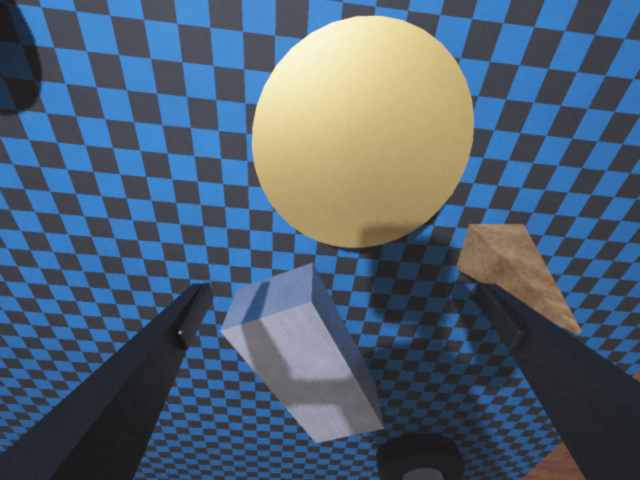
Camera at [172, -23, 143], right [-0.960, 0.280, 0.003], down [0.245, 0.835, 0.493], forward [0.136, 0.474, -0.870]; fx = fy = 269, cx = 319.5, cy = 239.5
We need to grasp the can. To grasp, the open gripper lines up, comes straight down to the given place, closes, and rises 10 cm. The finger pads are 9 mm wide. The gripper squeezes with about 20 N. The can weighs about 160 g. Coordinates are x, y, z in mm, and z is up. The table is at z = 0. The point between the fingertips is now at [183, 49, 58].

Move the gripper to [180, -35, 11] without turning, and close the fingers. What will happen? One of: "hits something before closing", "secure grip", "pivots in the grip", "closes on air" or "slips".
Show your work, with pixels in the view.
Open fingertips: [160, 61] and [421, 62]
Their height above the table: 11 mm
Way in: a finger hits the can at [444, 70].
Answer: hits something before closing

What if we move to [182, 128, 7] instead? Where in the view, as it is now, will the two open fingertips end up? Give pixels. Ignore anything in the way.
[289, 326] and [440, 326]

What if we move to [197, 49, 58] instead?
[180, 297] and [438, 297]

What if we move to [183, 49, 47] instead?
[220, 274] and [462, 274]

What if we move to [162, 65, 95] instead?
[255, 394] and [607, 393]

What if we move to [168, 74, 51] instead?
[271, 313] and [501, 313]

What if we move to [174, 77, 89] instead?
[241, 403] and [548, 403]
